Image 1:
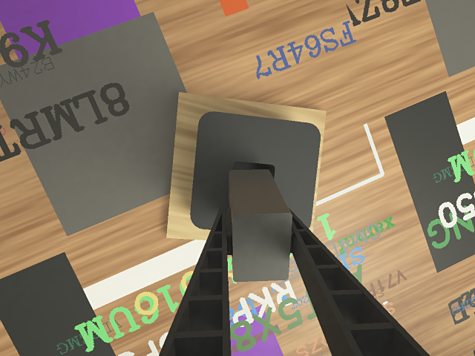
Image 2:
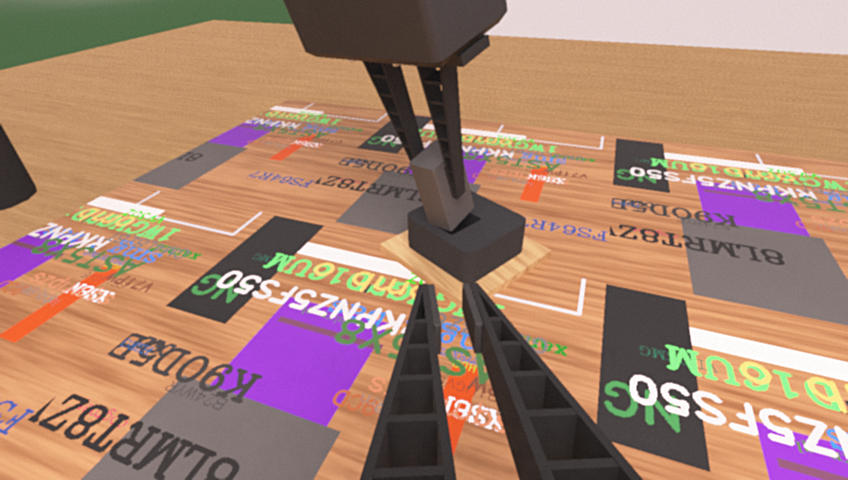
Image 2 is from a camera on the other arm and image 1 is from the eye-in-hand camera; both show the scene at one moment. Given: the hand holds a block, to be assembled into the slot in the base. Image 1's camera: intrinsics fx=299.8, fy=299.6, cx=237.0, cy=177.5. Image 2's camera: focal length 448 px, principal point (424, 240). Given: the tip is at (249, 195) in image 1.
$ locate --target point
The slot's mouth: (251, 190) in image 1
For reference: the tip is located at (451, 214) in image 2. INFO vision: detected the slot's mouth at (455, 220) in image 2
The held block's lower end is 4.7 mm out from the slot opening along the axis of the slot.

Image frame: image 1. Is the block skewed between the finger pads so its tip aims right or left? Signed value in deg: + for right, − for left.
0

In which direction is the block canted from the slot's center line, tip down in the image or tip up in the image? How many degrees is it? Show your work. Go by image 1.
Tip at (249, 195)
50 mm back along its center line: (260, 244)
If it were straight, that would be at (272, 211)
The difference has a component of 33.7 px down in the image
At about 2.59 px/mm, that's 33.7 / 2.59 = 13.0 mm
Its tail end leans asin(13.0 / 50) = 15° that way, so its tip points up in the image
So: up, 15 deg

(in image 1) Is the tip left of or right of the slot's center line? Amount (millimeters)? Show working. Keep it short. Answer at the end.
Tip at (249, 195), slot at (251, 190)
Gap along the axis ≈ 4.7 mm
Pushed straight in, it lands at (247, 194)
Its miss has a component of 4.3 px left
Scale that way ≈ 1.77 px/mm
Offset = 4.3 / 1.77 = 2.4 mm
So: left, 2.4 mm

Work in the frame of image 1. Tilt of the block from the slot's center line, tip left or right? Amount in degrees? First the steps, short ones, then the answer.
Tip at (249, 195)
50 mm back along its center line: (260, 244)
If it were straight, that would be at (272, 211)
The difference has a component of 10.4 px left
At about 2.57 px/mm, that's 10.4 / 2.57 = 4.0 mm
Its tail end leans asin(4.0 / 50) = 5° that way, so its tip points right
So: right, 5 deg

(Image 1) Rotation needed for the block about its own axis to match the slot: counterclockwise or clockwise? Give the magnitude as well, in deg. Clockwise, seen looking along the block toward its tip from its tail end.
clockwise, 7 deg

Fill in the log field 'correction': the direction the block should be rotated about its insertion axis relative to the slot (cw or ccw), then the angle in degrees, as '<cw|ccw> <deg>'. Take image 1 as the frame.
cw 7

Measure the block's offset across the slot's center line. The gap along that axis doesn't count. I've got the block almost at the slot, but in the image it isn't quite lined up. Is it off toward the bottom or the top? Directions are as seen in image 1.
bottom

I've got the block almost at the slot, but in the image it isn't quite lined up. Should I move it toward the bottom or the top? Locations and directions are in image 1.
top

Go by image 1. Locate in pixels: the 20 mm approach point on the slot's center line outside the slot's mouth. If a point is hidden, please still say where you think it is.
(259, 195)

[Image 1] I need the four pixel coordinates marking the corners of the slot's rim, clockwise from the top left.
(233, 160), (275, 164), (269, 219), (228, 217)

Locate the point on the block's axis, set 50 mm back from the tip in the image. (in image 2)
(435, 158)

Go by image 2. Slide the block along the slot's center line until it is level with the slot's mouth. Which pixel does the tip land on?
(451, 220)

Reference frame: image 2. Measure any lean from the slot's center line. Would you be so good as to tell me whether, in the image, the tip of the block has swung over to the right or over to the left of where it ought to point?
It has swung 13° over to the right.

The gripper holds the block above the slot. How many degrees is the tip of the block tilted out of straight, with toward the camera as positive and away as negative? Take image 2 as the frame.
-9°

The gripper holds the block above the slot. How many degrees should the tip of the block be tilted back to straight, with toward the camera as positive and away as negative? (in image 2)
+9°
